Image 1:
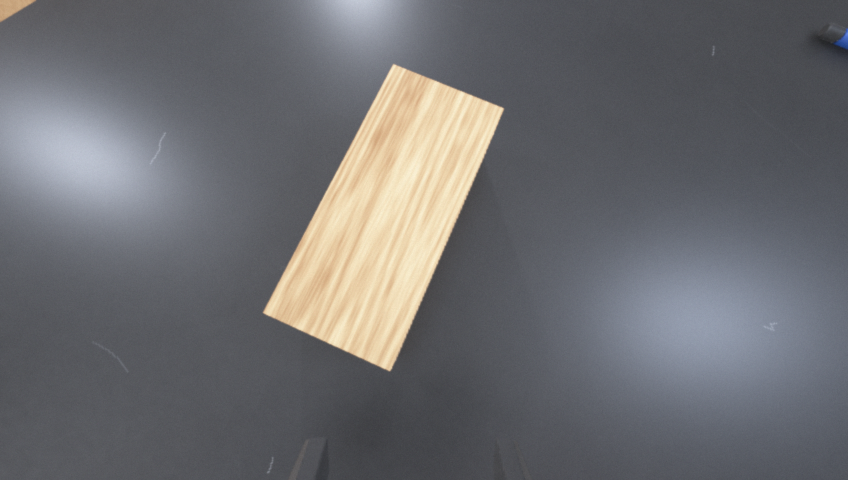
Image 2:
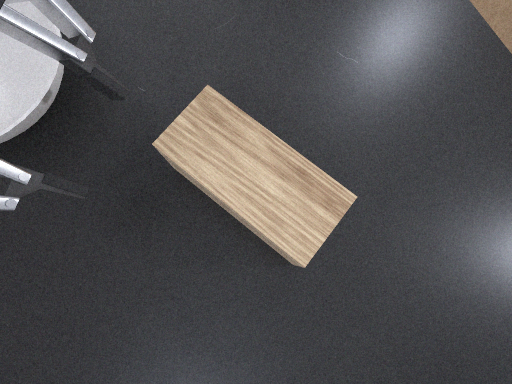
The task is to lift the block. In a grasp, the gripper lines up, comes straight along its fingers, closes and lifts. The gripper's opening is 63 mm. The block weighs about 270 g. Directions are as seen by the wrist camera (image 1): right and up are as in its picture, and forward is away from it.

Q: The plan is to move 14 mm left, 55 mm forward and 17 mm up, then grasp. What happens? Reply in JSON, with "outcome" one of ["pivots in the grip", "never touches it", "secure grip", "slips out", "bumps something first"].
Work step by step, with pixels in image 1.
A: Open fingertips: (328, 361) and (448, 362)
Their height above the table: 14 mm
Way in: clear.
The fingers overlap it by 9 mm from their tips.
They meet a corner or a slope.
That's too steep for friction to hold.
Answer: {"outcome": "slips out"}

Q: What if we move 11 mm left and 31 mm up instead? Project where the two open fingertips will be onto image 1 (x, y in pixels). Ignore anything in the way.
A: (299, 371) and (464, 373)

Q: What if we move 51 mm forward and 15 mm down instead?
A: (353, 428) and (475, 428)
